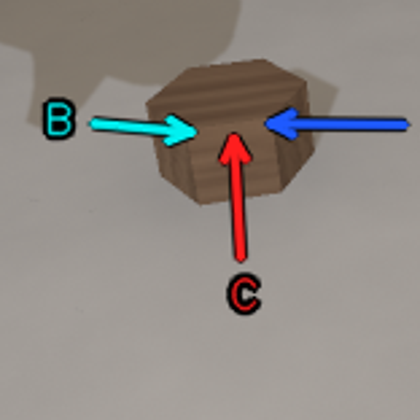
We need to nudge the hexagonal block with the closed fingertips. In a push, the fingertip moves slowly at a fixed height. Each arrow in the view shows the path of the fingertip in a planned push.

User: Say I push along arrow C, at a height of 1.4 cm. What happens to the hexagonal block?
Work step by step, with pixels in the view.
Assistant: The push goes from (240, 257) to (233, 138).
In the view, it goes mostly up.
The center of mass is at (233, 128).
The push's line passes through the center of mass.
Pushing up, through the center of mass, slides it with almost no turn.
Answer: It slides along with almost no turn.
